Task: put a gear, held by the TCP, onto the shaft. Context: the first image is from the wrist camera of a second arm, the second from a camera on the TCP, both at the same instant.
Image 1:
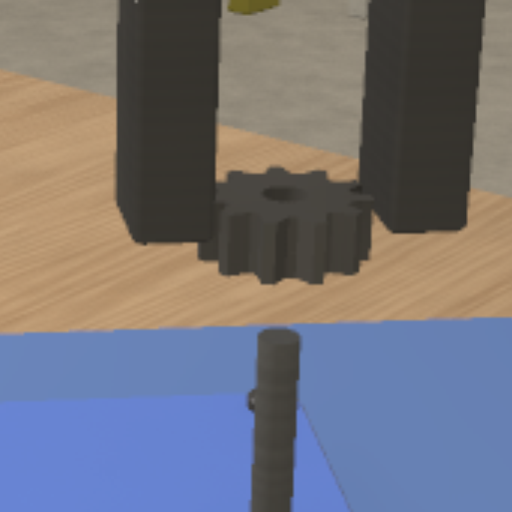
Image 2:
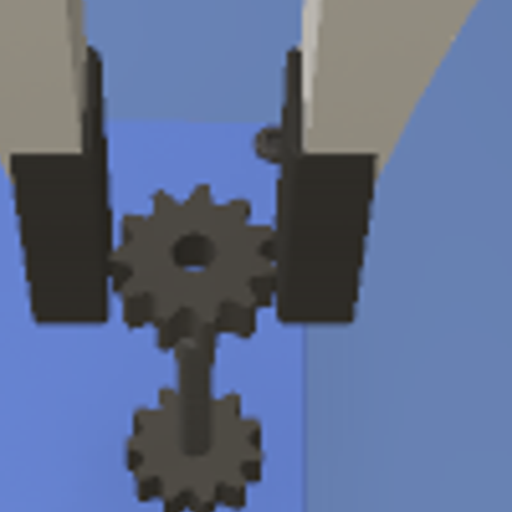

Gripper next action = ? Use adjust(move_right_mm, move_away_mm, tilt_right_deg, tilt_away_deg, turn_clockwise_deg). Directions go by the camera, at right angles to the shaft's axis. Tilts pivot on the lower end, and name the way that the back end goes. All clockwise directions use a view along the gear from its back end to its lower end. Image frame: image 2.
adjust(0.1, 0.0, 0, 0, 0)
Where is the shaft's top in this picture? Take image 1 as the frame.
[279, 336]
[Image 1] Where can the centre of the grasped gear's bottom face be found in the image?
[282, 253]
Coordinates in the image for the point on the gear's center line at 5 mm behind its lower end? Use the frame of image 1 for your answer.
[284, 213]
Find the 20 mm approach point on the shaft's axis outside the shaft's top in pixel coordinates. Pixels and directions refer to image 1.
[286, 175]
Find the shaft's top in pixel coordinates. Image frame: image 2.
[194, 330]
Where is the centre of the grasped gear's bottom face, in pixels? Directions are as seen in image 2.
[194, 285]
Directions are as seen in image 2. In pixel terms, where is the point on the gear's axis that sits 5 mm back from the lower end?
[194, 263]
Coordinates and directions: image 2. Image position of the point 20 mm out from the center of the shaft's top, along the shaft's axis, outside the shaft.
[194, 241]
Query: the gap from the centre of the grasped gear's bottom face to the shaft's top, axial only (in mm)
10.4
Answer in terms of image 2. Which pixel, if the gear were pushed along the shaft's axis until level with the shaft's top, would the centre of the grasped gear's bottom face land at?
[194, 330]
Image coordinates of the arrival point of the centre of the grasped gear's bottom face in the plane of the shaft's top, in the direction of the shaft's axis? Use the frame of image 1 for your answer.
[278, 336]
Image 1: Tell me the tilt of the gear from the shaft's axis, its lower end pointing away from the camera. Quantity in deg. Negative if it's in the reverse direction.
0
